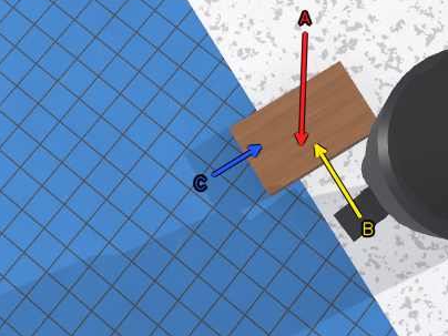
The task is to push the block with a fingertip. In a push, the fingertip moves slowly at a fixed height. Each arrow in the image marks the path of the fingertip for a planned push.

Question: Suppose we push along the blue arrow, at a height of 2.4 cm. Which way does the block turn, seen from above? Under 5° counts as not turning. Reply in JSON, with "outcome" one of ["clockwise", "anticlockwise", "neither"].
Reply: {"outcome": "neither"}
